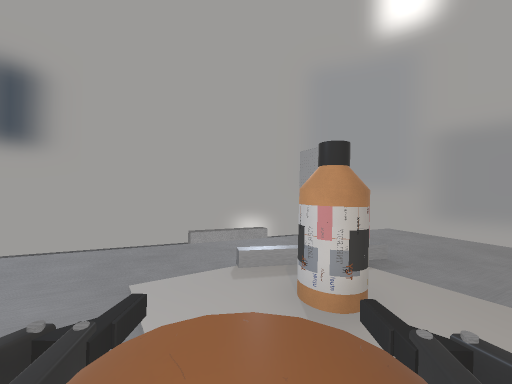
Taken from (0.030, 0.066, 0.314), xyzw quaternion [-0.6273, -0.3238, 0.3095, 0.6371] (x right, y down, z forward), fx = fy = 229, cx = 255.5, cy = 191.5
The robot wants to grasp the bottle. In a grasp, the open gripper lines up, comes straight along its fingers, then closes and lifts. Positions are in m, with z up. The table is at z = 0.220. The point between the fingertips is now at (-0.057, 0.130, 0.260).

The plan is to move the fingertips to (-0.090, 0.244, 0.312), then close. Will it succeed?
Yes.

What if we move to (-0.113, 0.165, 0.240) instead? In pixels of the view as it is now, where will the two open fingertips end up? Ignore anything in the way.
(180, 287) and (311, 290)

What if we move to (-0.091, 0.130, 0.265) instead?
(134, 271) and (304, 275)

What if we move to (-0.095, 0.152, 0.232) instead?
(169, 314) and (320, 318)

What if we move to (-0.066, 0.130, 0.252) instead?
(142, 312) and (341, 317)
